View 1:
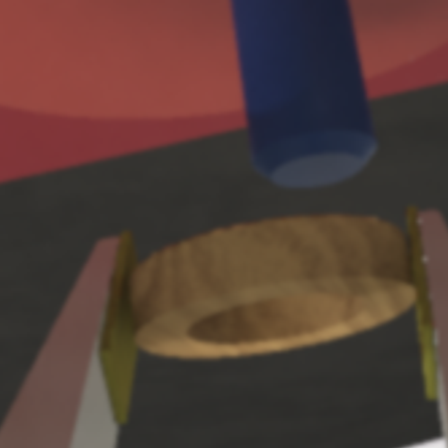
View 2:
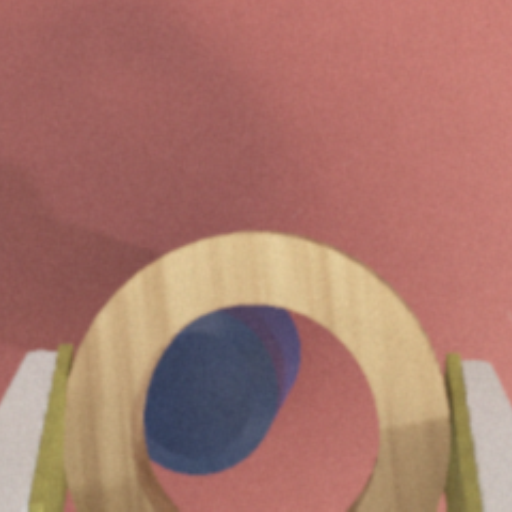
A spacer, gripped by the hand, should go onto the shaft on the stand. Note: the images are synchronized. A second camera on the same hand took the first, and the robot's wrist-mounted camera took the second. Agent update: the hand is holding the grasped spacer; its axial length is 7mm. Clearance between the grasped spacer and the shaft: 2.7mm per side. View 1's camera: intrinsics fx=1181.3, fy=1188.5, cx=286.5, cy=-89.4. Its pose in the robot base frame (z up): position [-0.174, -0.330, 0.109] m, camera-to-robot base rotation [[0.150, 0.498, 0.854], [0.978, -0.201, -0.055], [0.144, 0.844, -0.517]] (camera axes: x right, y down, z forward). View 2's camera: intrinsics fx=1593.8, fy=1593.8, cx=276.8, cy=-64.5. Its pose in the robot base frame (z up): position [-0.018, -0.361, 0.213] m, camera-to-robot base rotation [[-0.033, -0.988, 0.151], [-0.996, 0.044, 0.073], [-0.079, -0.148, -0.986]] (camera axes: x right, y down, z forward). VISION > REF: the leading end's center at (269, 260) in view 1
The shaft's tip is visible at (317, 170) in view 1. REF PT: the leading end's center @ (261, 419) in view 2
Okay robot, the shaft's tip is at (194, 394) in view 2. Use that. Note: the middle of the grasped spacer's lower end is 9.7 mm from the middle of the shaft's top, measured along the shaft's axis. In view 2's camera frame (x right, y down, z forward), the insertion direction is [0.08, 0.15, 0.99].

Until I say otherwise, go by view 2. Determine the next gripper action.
Move the spacer 7.1 mm left. Then slide it straight on.
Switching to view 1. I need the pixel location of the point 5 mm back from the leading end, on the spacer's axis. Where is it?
(275, 305)
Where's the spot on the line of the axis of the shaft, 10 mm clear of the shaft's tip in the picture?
(330, 254)
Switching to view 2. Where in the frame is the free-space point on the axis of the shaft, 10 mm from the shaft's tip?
(178, 409)
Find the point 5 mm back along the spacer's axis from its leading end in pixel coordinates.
(255, 428)
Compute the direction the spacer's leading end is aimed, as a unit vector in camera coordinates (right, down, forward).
[0.09, 0.15, 0.99]
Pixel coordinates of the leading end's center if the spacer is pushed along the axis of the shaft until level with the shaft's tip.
(270, 403)
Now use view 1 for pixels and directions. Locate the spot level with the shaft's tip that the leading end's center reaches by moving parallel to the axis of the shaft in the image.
(258, 179)
